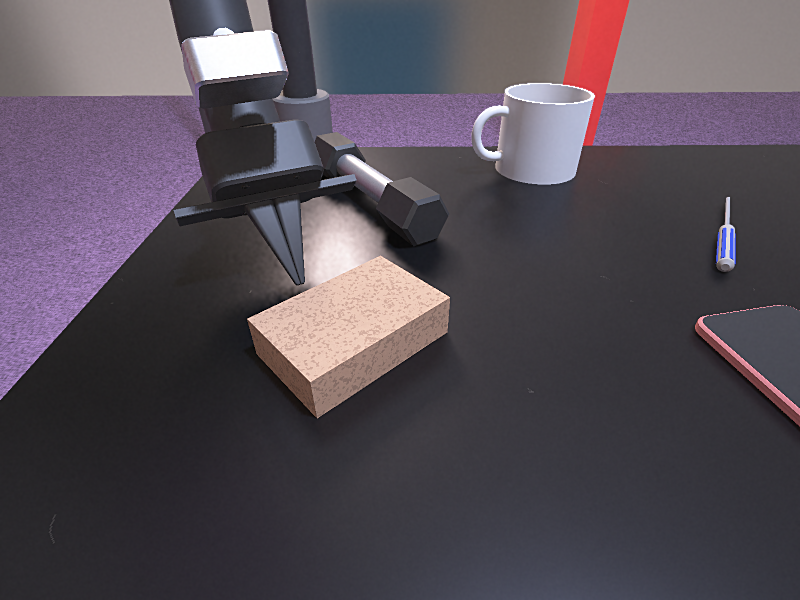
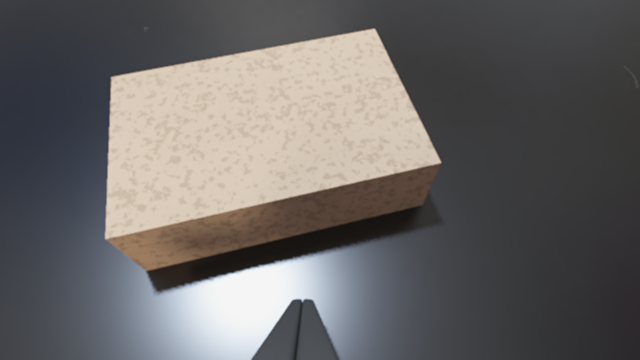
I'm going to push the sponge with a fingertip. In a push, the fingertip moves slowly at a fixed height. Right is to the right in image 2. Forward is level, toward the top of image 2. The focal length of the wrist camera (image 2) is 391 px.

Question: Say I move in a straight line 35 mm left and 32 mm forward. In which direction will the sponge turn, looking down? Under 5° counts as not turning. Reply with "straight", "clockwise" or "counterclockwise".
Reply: clockwise

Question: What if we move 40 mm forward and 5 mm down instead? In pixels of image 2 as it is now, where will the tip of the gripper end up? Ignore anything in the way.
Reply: (306, 191)

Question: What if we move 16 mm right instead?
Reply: (357, 303)

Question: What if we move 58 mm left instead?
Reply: (104, 304)
